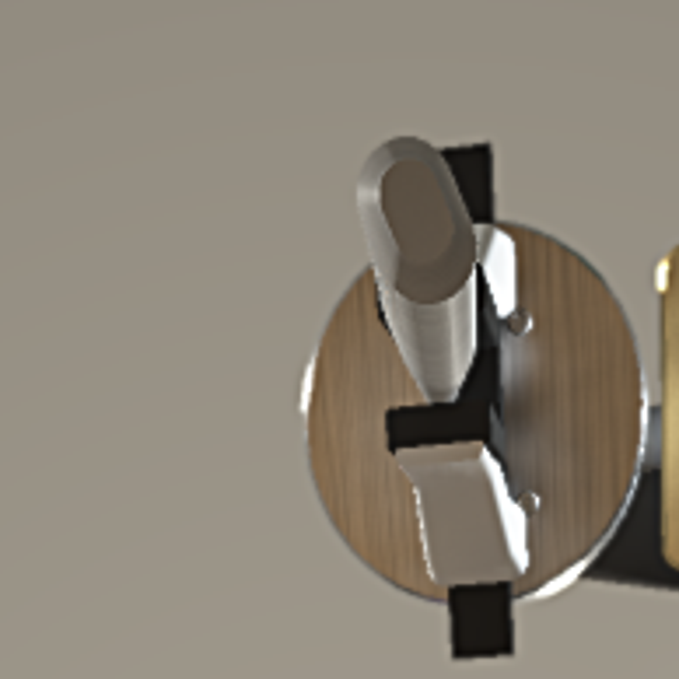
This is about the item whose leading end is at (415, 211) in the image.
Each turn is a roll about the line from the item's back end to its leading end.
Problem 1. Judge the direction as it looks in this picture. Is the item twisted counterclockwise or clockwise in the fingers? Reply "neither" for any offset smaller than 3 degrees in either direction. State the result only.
counterclockwise

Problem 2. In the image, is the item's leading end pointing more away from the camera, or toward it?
toward
